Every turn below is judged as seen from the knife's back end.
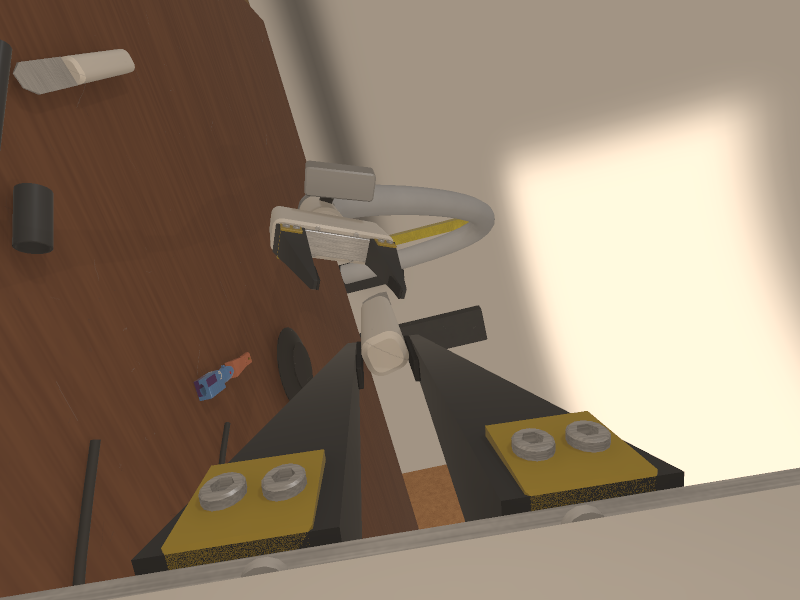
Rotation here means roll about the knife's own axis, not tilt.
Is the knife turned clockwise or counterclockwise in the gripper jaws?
counterclockwise
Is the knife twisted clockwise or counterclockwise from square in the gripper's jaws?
counterclockwise
